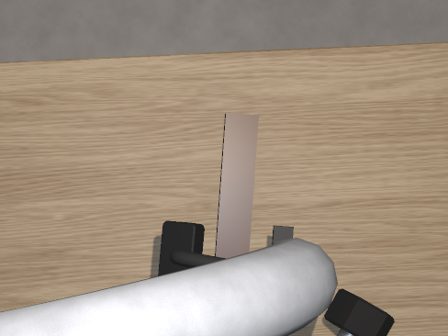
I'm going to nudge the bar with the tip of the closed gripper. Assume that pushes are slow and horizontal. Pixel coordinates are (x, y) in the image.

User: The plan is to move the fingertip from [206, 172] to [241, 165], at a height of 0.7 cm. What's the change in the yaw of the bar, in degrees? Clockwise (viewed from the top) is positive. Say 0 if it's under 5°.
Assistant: 16
